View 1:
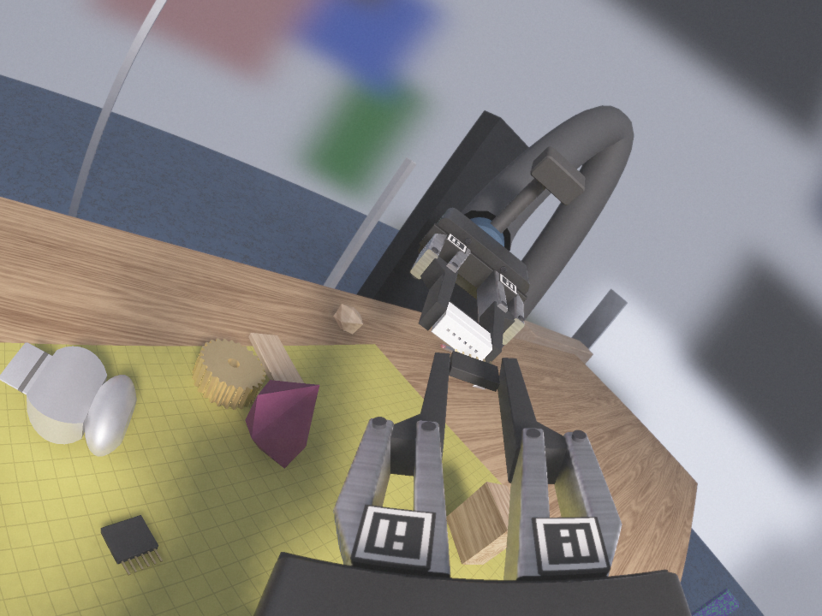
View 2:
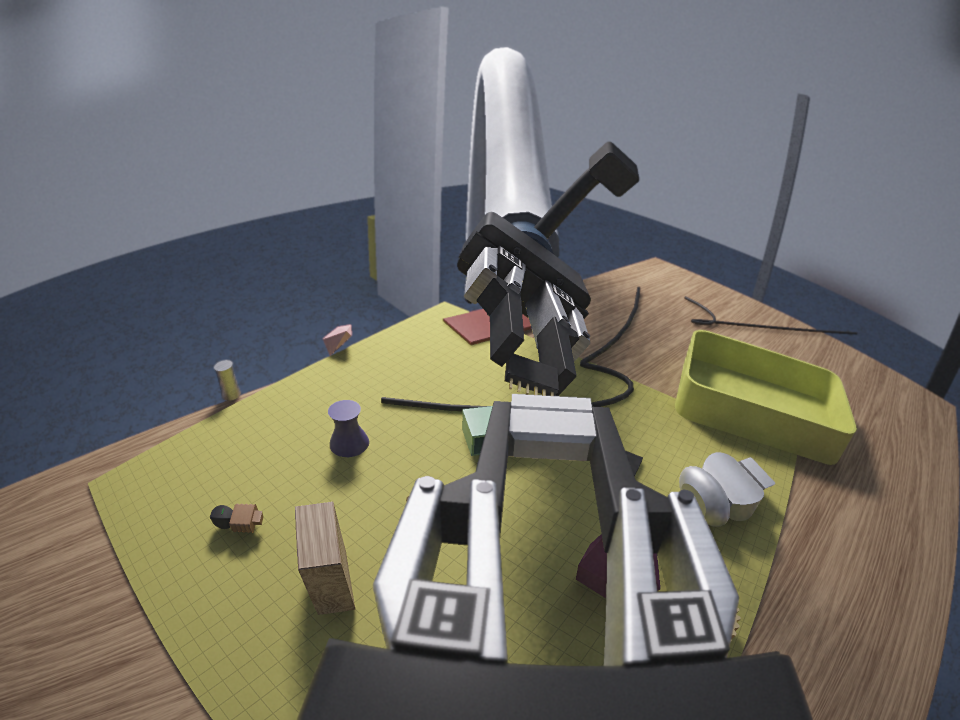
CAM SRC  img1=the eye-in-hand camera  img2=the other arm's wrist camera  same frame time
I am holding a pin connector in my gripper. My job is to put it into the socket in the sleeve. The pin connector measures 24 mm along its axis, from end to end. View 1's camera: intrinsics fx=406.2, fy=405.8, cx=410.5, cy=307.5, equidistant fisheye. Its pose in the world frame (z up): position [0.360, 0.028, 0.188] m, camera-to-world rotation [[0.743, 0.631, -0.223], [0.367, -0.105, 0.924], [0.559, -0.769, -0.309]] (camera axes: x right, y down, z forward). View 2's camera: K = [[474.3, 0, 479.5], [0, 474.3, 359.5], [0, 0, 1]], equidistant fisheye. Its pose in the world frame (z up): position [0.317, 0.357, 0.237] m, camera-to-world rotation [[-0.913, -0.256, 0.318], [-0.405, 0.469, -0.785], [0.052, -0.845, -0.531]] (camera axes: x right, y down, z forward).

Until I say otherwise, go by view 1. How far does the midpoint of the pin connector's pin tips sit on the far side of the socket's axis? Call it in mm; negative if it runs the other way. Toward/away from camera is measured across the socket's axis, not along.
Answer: 4.6
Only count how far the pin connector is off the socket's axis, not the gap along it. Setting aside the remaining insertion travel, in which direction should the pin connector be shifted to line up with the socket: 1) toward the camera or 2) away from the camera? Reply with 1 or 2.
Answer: 1
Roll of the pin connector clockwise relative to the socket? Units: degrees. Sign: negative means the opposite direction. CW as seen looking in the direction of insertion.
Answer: -18
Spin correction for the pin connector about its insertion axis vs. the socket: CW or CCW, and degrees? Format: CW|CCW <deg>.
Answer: CW 18
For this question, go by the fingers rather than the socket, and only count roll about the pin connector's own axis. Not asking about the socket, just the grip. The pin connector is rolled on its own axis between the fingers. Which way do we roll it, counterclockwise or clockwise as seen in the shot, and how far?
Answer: Counterclockwise, 16°
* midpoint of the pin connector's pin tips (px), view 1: [473, 356]
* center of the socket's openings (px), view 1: [462, 341]
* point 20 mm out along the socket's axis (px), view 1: [461, 358]
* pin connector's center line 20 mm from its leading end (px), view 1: [474, 375]
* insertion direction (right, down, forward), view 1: [0.13, -0.31, 0.94]
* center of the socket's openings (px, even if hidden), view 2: [550, 408]
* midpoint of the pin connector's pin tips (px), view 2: [531, 395]
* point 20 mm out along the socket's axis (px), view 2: [548, 379]
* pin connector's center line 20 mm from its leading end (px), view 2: [531, 368]
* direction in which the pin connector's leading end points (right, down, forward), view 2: [-0.10, 0.51, -0.85]
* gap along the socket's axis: 7.8 mm
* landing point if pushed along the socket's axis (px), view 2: [531, 407]
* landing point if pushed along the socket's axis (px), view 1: [473, 349]
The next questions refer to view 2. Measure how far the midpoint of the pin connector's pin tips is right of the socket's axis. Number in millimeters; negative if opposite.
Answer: -7.1
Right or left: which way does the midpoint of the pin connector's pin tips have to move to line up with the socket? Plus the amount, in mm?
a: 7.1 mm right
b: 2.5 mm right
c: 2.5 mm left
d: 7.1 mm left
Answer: a
